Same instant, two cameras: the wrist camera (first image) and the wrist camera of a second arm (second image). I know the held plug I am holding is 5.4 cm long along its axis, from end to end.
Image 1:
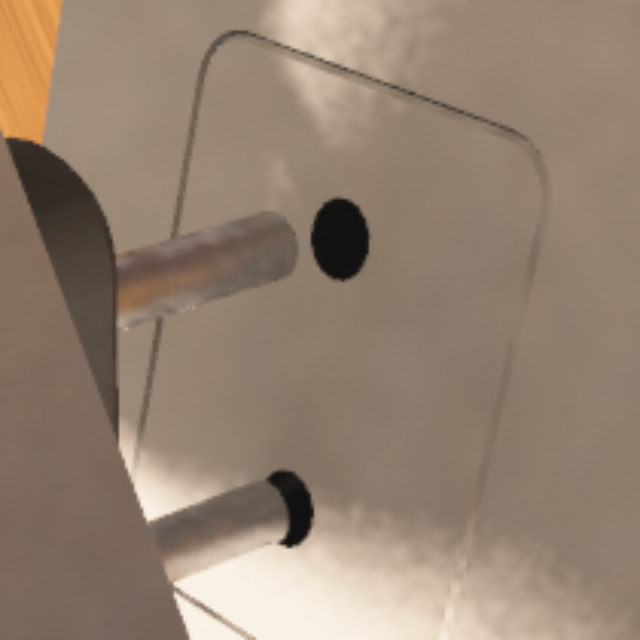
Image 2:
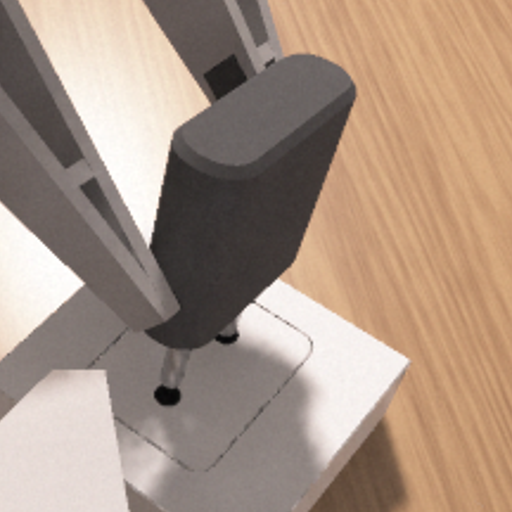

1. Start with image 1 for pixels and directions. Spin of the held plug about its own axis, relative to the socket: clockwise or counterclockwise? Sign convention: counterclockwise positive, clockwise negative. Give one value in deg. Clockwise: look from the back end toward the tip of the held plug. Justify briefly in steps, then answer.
Across its tip, its midline runs from x=271, y=536 to x=281, y=211
Matched to the socket, that would run from x=269, y=534 to x=284, y=212
So it's rolled about 1° counterclockwise
Answer: +1

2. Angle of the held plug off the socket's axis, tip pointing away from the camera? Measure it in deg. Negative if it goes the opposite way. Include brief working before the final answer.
If it were straight, the held plug would be seen about 47° from end-on
It's seen about 53° from end-on
Its back end leans 53 - 47 = 6° farther from the camera, so its tip points closer to the camera
Answer: -6

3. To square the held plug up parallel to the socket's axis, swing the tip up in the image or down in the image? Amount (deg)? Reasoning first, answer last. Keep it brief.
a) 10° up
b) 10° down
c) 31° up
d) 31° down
Tip at x=276, y=380
10 mm back along its center line: x=157, y=421
If it were straight, that would be at x=160, y=394
The difference has a component of 26.5 px down in the image
At about 15.97 px/mm, that's 26.5 / 15.97 = 1.7 mm
Its back end leans asin(1.7 / 10) = 10° that way, so its tip points up in the image
Answer: b
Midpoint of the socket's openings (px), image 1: x=312, y=377
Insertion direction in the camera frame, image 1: [0.77, -0.14, 0.62]
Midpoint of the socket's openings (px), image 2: x=197, y=363
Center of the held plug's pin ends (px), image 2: x=198, y=354
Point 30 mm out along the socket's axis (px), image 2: x=212, y=261
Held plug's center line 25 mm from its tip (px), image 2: x=227, y=254
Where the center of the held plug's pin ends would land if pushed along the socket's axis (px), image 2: x=197, y=364
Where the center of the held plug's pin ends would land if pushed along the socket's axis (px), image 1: x=312, y=375

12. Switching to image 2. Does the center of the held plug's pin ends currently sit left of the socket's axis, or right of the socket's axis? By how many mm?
0.0 mm

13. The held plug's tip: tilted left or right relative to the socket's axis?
Left
